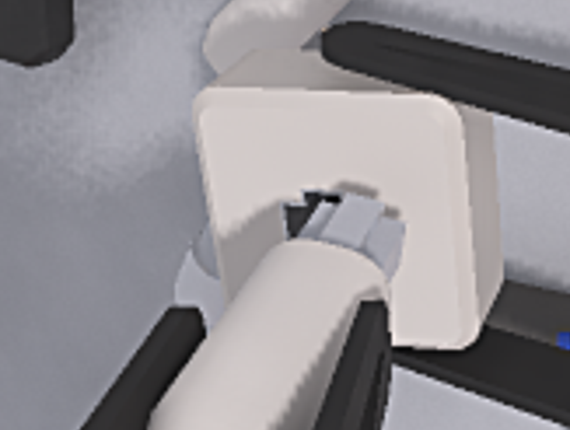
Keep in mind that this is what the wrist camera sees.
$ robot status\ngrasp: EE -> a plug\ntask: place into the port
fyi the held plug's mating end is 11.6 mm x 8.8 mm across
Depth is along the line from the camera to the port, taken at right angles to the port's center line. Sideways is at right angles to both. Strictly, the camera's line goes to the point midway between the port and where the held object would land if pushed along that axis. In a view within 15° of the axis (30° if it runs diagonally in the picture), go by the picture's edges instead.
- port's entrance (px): (327, 229)
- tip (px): (361, 232)
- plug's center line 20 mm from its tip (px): (313, 312)
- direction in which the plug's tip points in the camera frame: [0.13, -0.41, 0.90]
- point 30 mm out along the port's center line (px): (238, 345)
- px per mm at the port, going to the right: 7.1
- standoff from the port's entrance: 9.0 mm
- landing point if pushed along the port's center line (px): (383, 201)
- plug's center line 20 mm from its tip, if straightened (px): (305, 311)
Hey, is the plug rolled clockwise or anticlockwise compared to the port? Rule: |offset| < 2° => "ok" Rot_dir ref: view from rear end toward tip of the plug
clockwise
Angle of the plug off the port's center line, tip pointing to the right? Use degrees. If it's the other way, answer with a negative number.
-2
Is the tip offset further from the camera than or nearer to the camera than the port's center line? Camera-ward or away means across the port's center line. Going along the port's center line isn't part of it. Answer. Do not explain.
nearer
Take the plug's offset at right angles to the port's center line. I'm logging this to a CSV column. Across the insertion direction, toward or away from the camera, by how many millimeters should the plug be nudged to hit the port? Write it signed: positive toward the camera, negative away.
-9.2
